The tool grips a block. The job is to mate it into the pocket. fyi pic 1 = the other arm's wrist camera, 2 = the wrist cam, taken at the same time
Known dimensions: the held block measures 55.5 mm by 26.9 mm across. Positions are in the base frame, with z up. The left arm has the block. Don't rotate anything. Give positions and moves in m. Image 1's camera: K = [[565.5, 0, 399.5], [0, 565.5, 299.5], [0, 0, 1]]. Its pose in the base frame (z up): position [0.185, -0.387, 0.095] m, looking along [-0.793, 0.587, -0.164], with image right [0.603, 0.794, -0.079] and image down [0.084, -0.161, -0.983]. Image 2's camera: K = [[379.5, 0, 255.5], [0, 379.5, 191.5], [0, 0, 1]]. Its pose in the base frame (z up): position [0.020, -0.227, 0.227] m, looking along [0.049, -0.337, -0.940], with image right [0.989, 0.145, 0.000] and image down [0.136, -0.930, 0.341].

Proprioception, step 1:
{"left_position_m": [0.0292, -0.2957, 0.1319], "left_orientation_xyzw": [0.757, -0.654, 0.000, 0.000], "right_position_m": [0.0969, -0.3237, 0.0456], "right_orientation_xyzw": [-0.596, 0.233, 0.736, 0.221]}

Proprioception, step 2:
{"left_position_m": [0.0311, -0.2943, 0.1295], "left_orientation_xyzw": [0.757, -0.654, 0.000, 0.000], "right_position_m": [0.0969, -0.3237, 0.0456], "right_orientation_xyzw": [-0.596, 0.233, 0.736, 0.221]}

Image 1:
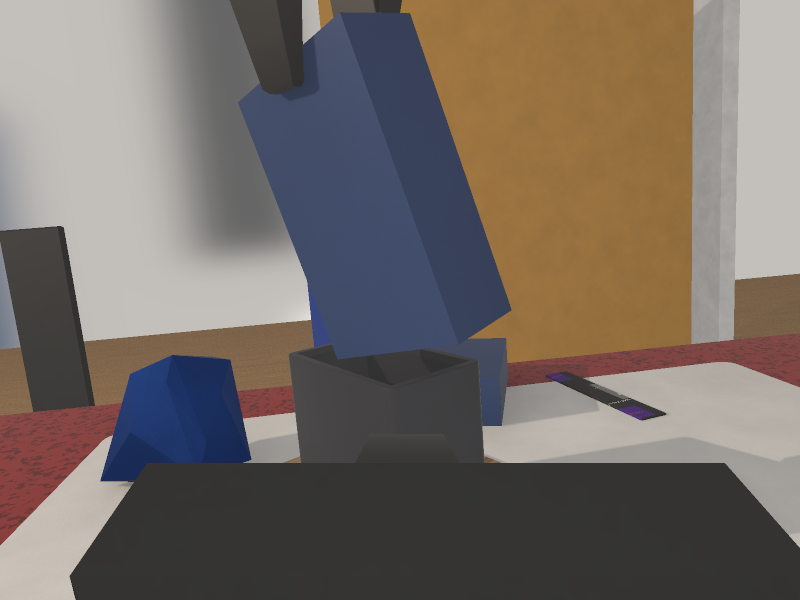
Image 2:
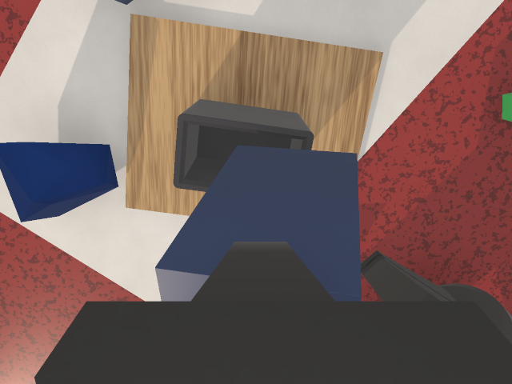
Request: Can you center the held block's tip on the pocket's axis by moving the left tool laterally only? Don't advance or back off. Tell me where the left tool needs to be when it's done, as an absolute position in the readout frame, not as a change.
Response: [0.0052, -0.2940, 0.1295]
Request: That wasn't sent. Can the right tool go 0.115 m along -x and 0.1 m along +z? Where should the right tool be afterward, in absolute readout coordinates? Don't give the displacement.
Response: [-0.0181, -0.3237, 0.1456]
